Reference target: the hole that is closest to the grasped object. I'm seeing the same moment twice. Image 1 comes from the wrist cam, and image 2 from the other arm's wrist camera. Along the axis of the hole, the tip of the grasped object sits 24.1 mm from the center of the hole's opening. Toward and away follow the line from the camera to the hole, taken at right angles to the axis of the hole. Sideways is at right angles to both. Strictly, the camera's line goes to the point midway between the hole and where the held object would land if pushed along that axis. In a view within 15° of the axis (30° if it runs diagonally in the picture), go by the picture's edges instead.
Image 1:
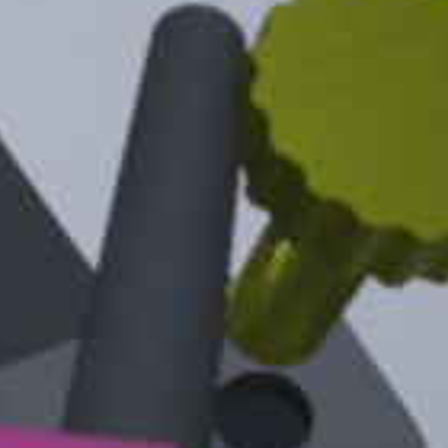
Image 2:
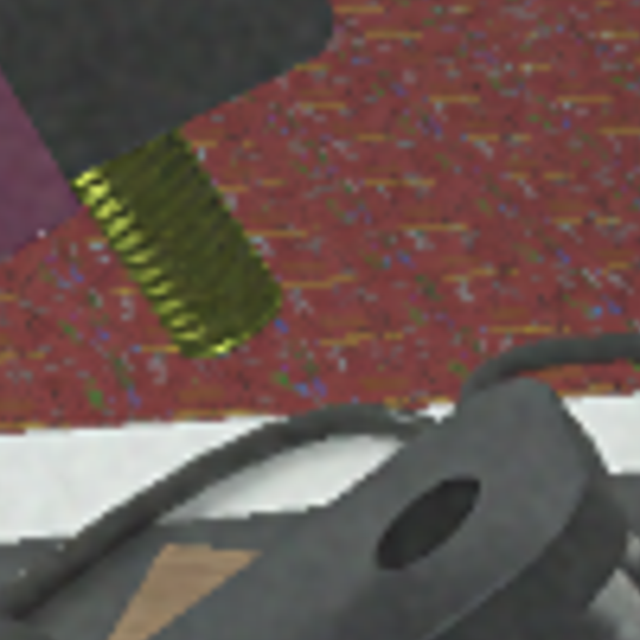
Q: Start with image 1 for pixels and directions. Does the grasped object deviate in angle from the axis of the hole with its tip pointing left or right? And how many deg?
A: Left, 9°

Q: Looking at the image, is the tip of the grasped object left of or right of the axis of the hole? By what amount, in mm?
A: Left, 1.4 mm

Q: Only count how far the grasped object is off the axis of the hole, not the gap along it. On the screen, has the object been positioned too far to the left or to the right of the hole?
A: It has been positioned too far to the left.

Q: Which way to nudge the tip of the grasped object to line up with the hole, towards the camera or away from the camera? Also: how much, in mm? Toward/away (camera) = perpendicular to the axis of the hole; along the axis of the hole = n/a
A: Away, 0.9 mm

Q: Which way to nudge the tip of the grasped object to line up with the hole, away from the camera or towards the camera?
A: Away
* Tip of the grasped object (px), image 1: (271, 322)
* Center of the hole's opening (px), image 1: (262, 415)
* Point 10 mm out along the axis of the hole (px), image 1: (272, 378)
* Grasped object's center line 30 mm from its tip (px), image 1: (378, 151)
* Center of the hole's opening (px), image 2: (426, 522)
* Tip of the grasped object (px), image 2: (233, 324)
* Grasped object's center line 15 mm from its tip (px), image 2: (139, 177)
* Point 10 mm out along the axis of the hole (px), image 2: (354, 437)
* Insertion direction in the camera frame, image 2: [0.57, 0.75, 0.35]
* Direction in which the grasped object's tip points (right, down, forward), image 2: [0.43, 0.80, 0.42]
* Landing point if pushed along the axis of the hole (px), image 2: (410, 532)
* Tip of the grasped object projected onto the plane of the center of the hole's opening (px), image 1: (248, 419)

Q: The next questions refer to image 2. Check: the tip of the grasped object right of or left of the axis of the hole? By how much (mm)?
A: Left, 1.6 mm

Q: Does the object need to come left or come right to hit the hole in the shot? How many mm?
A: Right, 1.6 mm

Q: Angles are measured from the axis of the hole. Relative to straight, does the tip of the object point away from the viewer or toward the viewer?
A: away
